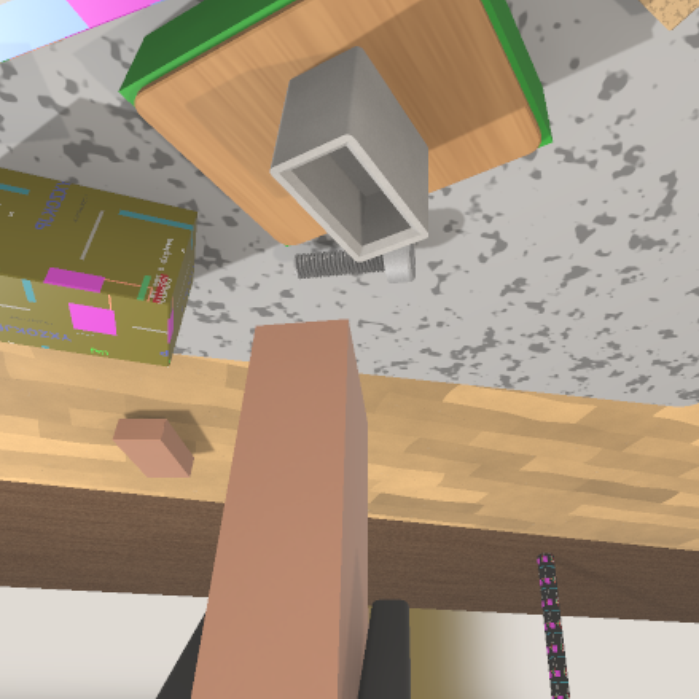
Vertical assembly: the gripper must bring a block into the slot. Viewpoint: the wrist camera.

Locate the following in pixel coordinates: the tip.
(317, 378)
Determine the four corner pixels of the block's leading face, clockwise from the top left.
(255, 325), (348, 318), (367, 423), (292, 429)
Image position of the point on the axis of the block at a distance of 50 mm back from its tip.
(297, 664)
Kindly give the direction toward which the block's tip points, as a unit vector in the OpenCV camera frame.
[-0.09, -0.71, 0.69]
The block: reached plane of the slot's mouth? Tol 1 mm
no
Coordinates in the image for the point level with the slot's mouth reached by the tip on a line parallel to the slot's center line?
(342, 161)
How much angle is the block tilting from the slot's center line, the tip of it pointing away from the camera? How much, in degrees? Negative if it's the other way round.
9.5
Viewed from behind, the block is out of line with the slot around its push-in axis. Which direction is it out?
Clockwise
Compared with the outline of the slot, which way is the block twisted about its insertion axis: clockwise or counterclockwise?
It's twisted clockwise.
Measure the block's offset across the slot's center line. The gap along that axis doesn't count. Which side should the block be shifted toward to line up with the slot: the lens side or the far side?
the far side
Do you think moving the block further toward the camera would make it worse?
Yes
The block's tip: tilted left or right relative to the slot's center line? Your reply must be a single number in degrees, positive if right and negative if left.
-2.1
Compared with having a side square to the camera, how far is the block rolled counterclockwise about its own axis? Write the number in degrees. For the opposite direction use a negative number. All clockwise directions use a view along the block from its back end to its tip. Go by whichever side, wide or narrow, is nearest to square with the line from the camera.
11.8
